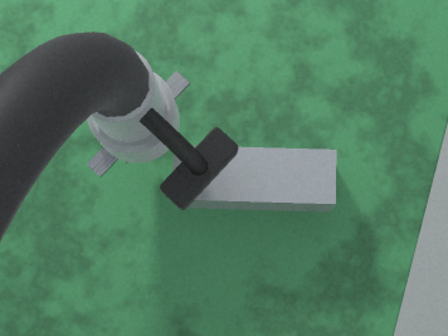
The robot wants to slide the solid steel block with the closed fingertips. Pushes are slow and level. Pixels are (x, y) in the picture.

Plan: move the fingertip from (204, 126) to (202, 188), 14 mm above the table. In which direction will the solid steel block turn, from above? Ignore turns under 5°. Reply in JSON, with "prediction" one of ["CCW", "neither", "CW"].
{"prediction": "CCW"}
